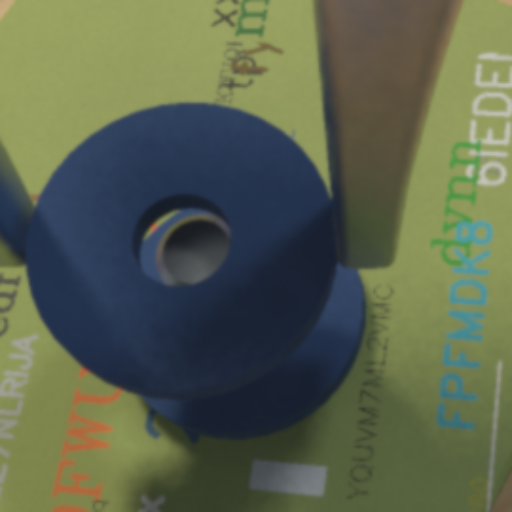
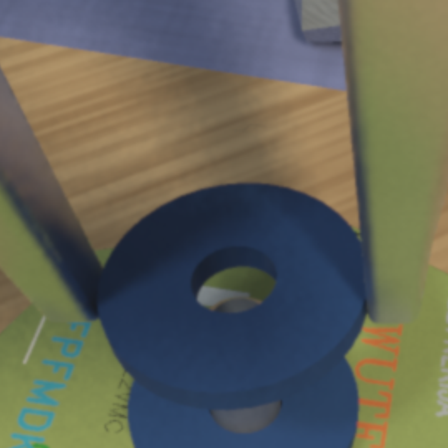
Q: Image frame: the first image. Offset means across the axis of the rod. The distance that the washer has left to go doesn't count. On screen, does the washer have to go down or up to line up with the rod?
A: Up
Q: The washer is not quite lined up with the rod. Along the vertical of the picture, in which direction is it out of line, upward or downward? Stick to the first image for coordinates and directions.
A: Downward
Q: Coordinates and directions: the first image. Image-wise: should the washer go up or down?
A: Up
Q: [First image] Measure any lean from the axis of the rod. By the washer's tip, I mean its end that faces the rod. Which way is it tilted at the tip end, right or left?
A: left
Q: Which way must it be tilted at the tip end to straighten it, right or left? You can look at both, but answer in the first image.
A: right
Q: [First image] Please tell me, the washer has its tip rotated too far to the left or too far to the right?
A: Too far to the left.
